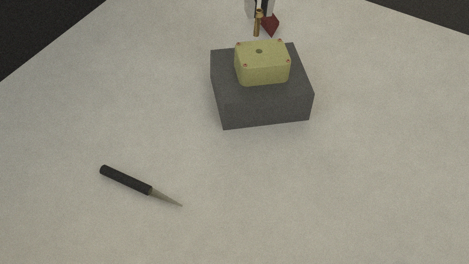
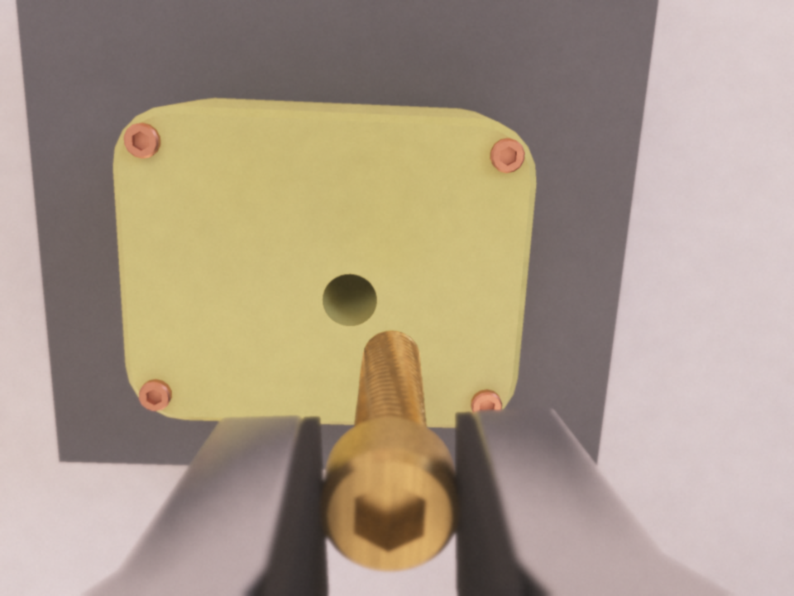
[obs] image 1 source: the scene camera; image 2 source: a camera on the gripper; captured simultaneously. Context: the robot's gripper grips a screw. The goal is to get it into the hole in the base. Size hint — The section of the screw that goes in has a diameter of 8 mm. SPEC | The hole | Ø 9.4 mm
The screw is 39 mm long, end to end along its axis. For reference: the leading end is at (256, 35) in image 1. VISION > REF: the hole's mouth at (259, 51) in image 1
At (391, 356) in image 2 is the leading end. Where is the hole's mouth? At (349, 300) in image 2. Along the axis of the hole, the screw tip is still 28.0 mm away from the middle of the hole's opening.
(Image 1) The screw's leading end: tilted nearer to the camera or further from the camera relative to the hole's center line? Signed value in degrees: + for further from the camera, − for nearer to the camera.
0
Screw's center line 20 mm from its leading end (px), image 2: (390, 421)
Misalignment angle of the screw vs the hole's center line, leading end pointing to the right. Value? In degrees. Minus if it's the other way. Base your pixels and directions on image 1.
-1
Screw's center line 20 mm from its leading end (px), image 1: (257, 22)
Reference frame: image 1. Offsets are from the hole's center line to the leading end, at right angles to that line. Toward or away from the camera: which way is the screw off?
Toward the camera
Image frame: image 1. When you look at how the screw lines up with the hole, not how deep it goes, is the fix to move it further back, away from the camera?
Yes
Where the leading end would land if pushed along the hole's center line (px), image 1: (254, 52)
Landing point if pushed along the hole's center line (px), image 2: (388, 297)
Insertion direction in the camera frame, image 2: [-0.02, -0.29, 0.96]
